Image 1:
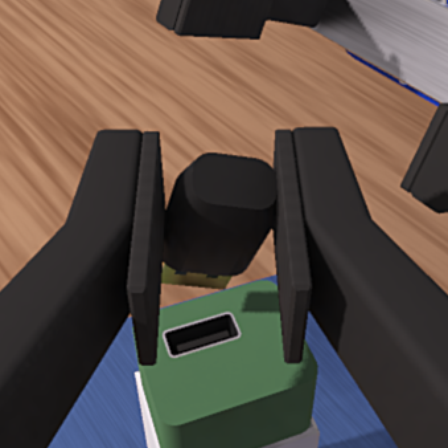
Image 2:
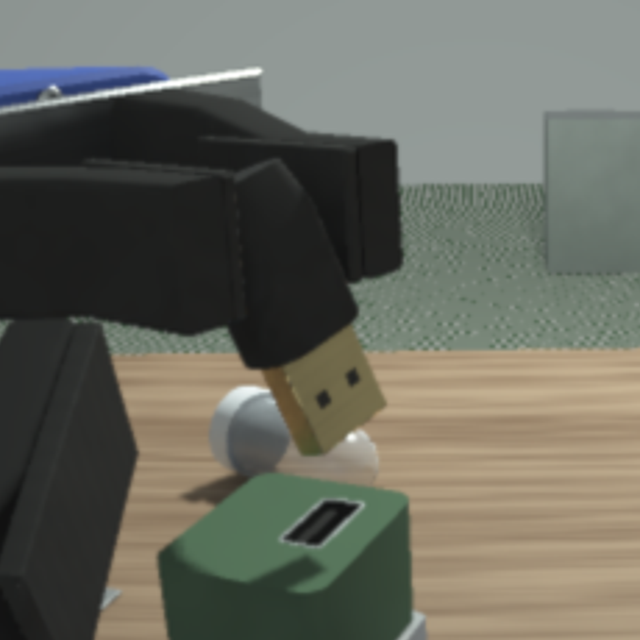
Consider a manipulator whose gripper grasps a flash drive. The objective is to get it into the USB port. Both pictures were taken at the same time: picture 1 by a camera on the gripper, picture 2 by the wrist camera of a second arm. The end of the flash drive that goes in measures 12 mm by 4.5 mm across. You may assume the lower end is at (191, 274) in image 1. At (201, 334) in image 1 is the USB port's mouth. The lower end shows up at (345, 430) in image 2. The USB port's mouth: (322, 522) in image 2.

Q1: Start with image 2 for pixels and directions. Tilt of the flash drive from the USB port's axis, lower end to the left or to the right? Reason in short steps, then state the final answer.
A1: Lower end at (345, 430)
30 mm back along its center line: (241, 201)
If it were straight, that would be at (333, 182)
The difference has a component of 93.3 px to the left
At about 8.82 px/mm, that's 93.3 / 8.82 = 10.6 mm
Its rear end leans asin(10.6 / 30) = 21° that way, so its lower end points to the right
=> right

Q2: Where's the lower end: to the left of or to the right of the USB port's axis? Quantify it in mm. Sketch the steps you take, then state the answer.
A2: Lower end at (345, 430), USB port at (322, 522)
Gap along the axis ≈ 12.6 mm
Pushed straight in, it lands at (350, 525)
Its miss has a component of 27.4 px to the right
Scale that way ≈ 8.06 px/mm
Offset = 27.4 / 8.06 = 3.4 mm
=> right, 3.4 mm

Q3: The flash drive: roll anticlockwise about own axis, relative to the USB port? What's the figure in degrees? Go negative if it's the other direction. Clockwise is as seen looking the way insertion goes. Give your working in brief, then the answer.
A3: Across its lower end, its midline runs from (312, 456) to (376, 406)
Matched to the USB port, that would run from (324, 455) to (364, 408)
So it's rolled about 19° clockwise
=> -19

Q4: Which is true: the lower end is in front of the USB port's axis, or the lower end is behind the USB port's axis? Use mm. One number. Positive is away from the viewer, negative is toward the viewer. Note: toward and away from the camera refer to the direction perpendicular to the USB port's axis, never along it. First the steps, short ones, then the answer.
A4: Image 2: lower end at (345, 430), USB port at (322, 522)
Image 1: lower end at (191, 274), USB port at (201, 334)
Let g be the gap along the axis, d the offset away from image 2's camera, and s the offset to the right in image 2
s ≈ 3.4 mm
In image 2 it looks 10.7 mm out along the axis: 0.9 g + 0.44 d - 0.01 s = 10.7
In image 1 it looks 10.0 mm out along the axis: 0.57 g - 0.56 d + 0.6 s = 10.0
Solving: g = 12.6 mm, d = -1.4 mm
=> -1.4
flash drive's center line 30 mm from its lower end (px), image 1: (230, 190)
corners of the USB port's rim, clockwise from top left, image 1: (163, 332), (230, 313), (239, 335), (171, 356)
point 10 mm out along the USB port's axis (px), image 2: (317, 447)
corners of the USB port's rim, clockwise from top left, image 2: (280, 540), (326, 498), (363, 504), (318, 547)
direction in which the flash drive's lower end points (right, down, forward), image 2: [0.37, 0.88, 0.29]
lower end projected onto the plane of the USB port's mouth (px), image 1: (194, 318)

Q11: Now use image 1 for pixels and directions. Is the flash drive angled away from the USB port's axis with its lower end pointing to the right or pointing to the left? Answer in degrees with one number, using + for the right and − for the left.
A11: -12
